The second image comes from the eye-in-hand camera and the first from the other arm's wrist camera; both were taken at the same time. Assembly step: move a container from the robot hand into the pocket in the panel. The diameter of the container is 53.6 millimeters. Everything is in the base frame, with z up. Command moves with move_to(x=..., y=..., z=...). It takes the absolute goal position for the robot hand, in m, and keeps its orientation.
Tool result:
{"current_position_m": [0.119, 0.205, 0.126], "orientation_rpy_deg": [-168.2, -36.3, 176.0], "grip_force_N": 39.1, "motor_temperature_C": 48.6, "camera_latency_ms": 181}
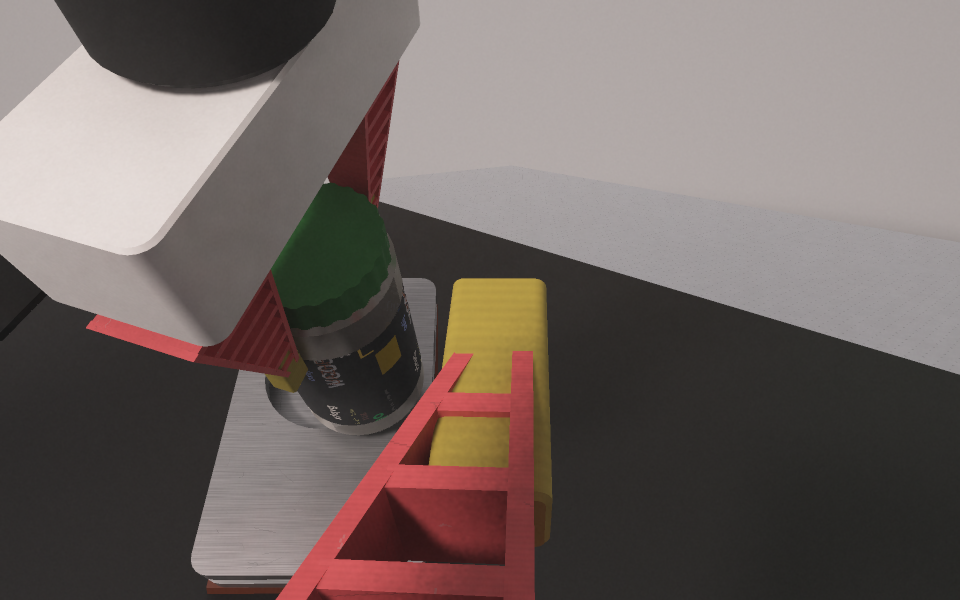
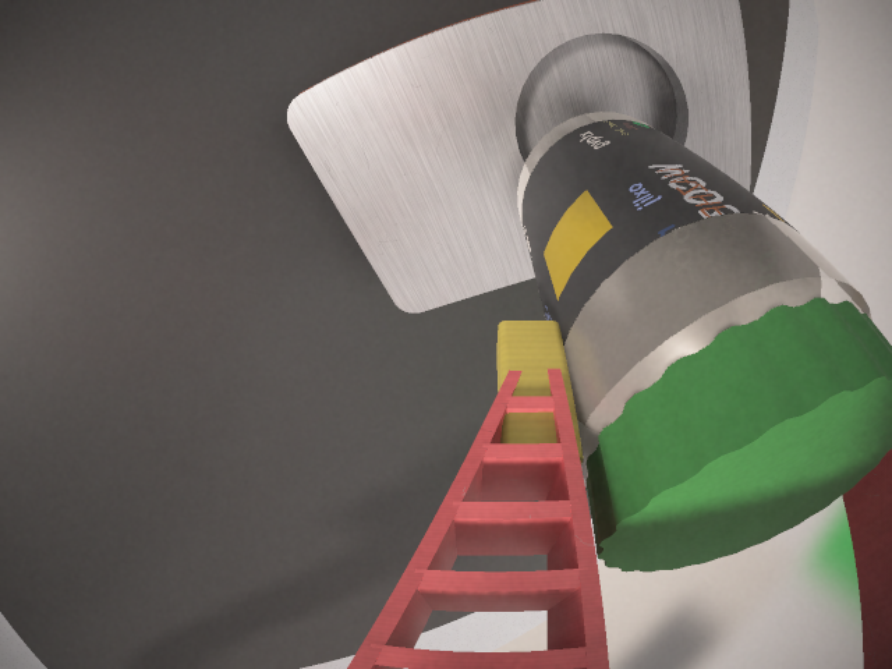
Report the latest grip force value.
39.1 N
